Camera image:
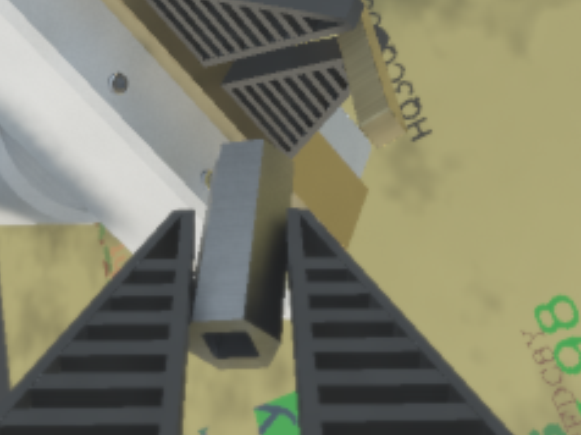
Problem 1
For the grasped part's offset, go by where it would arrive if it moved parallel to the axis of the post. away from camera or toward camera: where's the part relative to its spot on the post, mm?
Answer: away from camera, 2.0 mm

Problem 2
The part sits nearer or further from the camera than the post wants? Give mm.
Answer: Further, 2.0 mm.

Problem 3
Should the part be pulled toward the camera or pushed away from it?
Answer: pulled

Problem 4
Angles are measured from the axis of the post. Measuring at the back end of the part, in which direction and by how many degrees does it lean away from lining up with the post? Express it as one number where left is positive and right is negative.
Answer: +8.7°

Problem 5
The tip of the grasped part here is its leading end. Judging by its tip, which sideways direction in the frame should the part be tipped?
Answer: Left

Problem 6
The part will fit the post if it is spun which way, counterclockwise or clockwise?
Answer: counterclockwise

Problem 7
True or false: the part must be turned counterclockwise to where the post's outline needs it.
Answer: True

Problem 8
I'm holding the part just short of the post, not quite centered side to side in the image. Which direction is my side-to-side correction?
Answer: Rightward.

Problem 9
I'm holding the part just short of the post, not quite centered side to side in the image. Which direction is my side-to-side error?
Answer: Leftward.

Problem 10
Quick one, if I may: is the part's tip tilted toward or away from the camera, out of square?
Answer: Toward
